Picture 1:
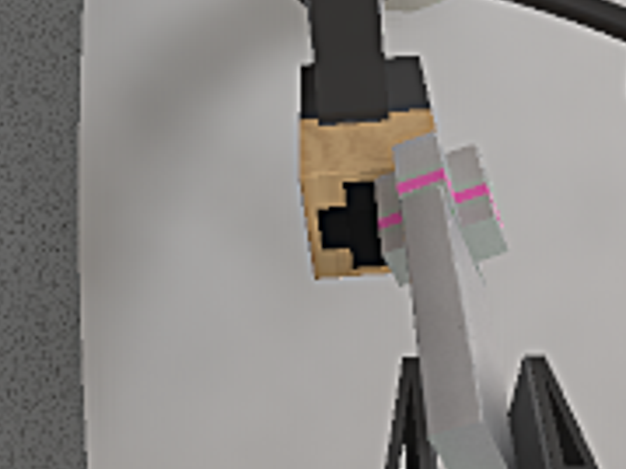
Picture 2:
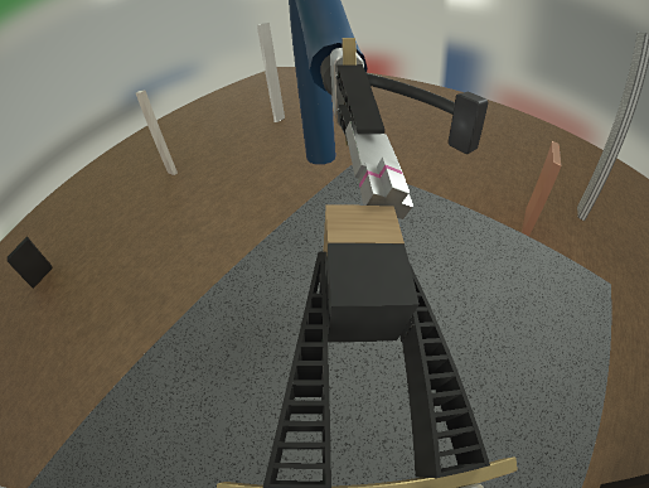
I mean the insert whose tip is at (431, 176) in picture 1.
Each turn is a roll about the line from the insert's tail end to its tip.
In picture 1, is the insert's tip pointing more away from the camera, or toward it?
Away
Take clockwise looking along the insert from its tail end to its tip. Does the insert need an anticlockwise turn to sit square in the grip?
No
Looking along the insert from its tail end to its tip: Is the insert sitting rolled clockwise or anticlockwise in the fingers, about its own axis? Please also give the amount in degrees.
Anticlockwise, 24°
